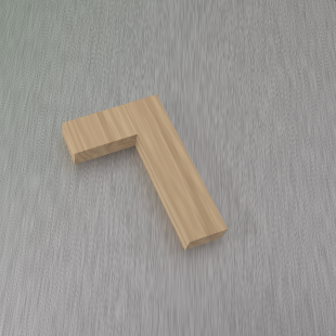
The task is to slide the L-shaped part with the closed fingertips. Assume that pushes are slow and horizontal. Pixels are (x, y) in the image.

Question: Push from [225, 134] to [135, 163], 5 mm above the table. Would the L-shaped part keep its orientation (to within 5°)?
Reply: Yes
